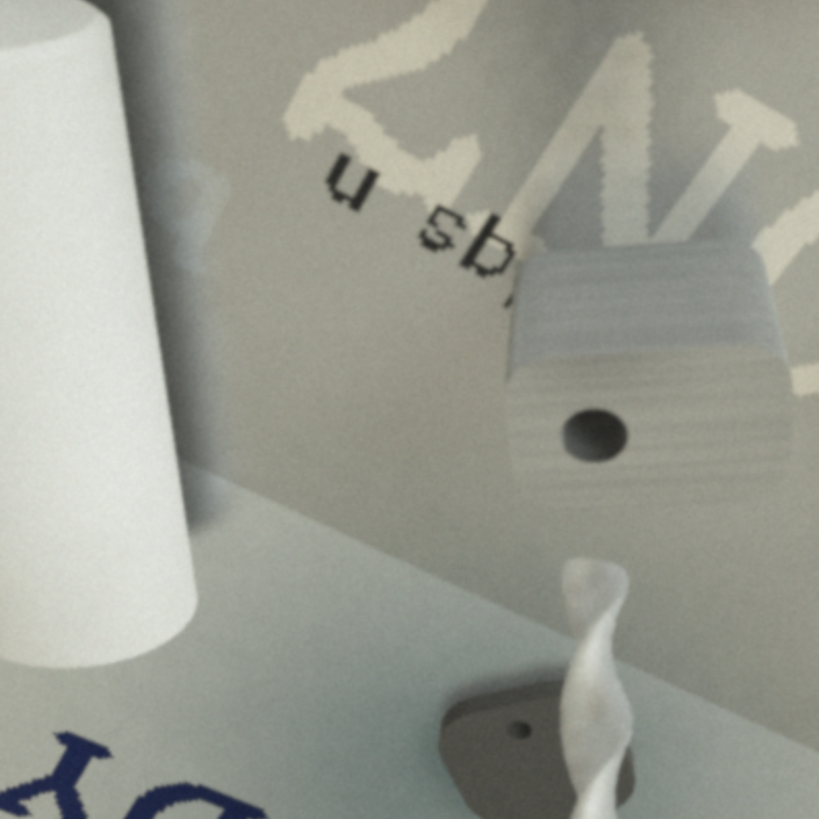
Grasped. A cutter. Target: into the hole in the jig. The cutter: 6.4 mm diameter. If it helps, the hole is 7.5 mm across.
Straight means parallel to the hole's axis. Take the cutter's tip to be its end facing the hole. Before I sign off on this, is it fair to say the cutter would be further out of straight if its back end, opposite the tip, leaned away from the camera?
Yes
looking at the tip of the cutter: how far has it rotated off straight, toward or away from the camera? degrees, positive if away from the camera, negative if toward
-7.1°
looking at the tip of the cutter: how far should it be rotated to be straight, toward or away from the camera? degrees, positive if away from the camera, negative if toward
+7.1°
